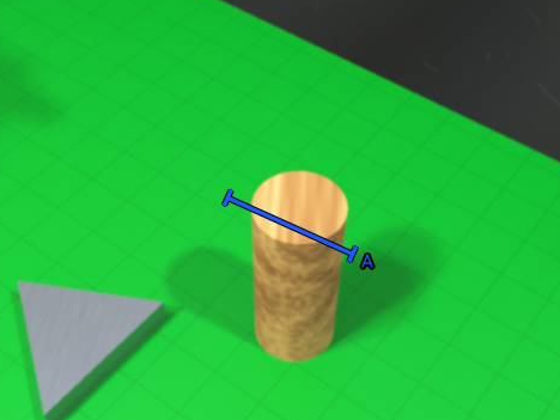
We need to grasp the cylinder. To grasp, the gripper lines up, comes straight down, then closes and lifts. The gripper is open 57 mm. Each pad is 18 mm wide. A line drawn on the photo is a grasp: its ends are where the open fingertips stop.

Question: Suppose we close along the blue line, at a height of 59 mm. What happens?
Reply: It's held firmly, and lifts cleanly.
